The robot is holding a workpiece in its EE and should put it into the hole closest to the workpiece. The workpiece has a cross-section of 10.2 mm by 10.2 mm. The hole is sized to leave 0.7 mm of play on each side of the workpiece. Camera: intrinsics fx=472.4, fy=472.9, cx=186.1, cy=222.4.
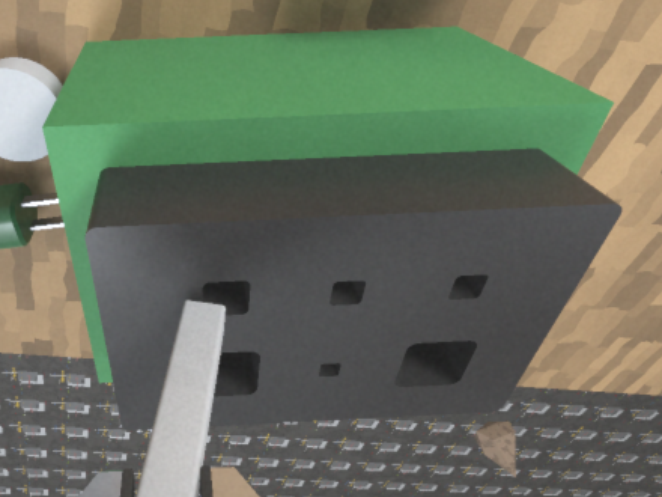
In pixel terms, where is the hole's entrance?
(226, 299)

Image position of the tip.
(204, 314)

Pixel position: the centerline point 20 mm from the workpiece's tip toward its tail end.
(190, 386)

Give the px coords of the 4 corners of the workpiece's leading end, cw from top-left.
(186, 300), (223, 305), (222, 329), (186, 323)

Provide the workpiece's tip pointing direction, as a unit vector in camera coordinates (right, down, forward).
[0.19, -0.63, 0.75]

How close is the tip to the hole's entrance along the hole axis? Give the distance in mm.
1 mm

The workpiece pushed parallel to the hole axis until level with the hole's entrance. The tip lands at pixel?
(204, 310)

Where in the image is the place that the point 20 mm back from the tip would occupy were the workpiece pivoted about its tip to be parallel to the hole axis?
(210, 383)

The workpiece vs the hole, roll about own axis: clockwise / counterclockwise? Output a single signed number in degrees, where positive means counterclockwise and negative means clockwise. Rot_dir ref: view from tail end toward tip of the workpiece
-1.4

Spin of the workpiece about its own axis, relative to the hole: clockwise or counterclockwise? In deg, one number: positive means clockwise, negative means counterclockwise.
1.4

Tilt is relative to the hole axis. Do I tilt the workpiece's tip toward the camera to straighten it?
No.

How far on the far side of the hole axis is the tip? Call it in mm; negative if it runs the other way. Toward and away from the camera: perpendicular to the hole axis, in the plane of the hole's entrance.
3

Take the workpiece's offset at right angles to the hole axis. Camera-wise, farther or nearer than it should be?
Farther

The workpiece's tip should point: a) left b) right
a

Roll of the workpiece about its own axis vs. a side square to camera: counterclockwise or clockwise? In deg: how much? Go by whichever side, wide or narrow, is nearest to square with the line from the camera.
counterclockwise, 6.5°

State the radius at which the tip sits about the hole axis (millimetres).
7 mm
